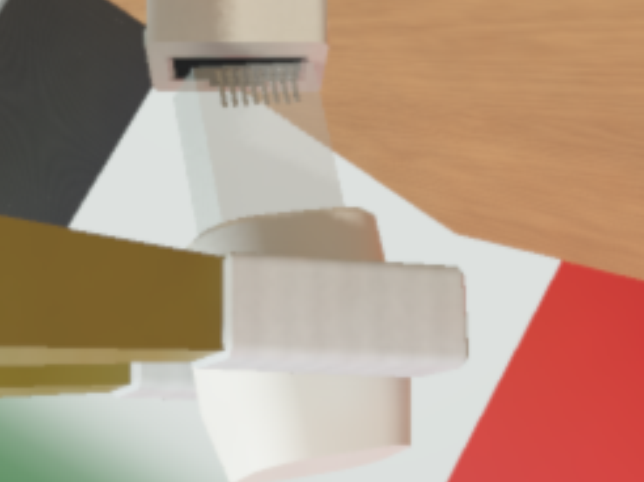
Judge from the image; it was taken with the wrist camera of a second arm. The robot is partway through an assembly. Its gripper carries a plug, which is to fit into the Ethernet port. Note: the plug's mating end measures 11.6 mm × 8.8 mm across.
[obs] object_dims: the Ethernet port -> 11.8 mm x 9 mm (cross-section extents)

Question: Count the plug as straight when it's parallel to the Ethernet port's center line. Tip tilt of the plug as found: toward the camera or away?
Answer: As found, the tip is tilted 4° away from the camera.
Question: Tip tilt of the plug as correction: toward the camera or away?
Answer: As correction, the tip should be tilted 4° toward the camera.
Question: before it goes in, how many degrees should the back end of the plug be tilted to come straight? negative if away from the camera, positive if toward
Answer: -4°
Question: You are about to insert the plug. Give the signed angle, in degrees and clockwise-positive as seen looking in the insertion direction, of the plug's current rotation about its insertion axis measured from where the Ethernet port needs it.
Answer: +19°
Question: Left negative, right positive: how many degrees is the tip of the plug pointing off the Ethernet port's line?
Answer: -11°
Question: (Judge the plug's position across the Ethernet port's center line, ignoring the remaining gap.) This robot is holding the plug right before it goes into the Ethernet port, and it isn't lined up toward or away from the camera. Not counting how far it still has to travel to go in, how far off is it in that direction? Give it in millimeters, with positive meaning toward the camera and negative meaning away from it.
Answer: +1.7 mm
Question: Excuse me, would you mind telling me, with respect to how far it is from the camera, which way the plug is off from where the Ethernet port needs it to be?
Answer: Too near the camera
